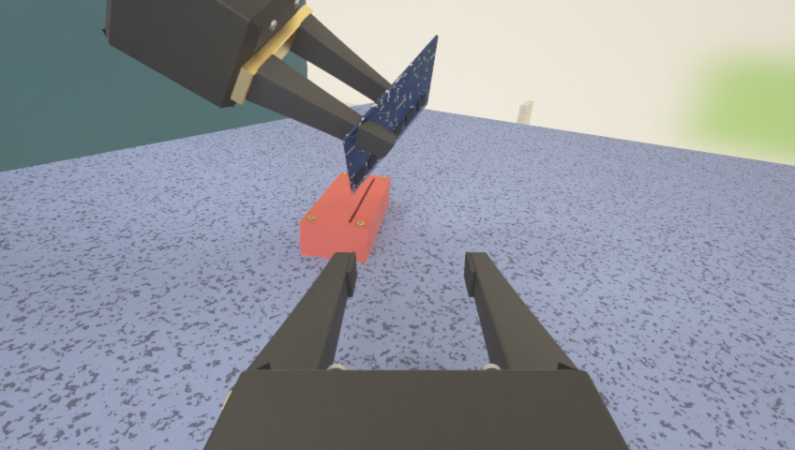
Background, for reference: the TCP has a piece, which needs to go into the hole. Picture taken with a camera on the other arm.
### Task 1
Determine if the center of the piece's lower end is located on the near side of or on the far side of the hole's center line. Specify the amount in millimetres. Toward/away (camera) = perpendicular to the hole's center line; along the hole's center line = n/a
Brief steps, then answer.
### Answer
Lower end at (391, 146), hole at (363, 197)
Gap along the axis ≈ 39.4 mm
Pushed straight in, it lands at (388, 199)
Its miss has a component of 1.4 px to the near side
Scale that way ≈ 0.5 px/mm
Offset = 1.4 / 0.5 = 2.8 mm
=> 2.8 mm to the near side
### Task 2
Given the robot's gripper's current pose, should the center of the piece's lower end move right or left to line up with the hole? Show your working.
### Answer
Lower end at (391, 146), hole at (363, 197)
Gap along the axis ≈ 39.4 mm
Pushed straight in, it lands at (388, 199)
Its miss has a component of 24.5 px right
Scale that way ≈ 1.38 px/mm
Offset = 24.5 / 1.38 = 17.8 mm
=> left
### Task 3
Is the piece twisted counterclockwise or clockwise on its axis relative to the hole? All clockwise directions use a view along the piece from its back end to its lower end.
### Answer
clockwise
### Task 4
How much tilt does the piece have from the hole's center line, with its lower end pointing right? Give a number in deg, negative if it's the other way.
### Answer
2
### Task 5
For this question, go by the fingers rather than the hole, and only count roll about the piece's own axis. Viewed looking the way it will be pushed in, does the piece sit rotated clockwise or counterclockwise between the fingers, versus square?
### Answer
clockwise
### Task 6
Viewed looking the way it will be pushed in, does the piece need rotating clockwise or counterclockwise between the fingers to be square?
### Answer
counterclockwise
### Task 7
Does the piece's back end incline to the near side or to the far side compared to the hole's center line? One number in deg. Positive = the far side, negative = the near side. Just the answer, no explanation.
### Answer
-43
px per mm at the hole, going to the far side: 0.5
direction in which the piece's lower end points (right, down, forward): [-0.06, 0.38, 0.92]
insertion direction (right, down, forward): [-0.08, 0.91, 0.42]
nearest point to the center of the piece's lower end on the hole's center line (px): (365, 143)
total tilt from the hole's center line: 43 degrees
